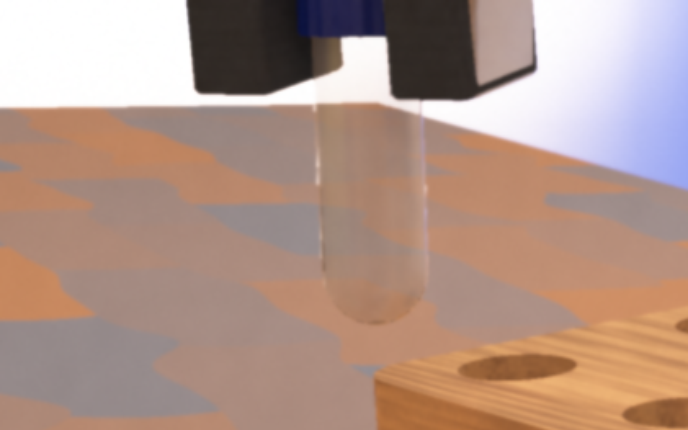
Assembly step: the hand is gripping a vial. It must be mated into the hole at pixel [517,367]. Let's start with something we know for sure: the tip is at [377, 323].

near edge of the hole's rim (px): [519, 380]
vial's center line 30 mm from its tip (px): [366, 54]
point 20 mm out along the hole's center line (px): [507, 193]
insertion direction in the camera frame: [0.04, 0.96, 0.26]
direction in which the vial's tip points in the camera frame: [0.02, 0.97, 0.25]
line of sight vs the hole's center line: 77°
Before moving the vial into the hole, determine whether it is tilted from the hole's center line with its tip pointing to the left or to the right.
left
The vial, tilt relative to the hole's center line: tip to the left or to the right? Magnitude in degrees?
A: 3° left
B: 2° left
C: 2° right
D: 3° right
B
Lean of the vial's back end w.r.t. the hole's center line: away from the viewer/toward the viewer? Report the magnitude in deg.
away, 1°
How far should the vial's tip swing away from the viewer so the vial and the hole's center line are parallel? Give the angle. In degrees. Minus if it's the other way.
+1
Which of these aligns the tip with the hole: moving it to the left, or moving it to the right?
right
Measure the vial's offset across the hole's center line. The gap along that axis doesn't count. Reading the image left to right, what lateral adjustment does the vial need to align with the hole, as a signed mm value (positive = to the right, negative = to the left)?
+15.5 mm
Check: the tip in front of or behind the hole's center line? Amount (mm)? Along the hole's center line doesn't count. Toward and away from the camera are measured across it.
in front, 2.3 mm
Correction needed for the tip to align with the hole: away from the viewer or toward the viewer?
away
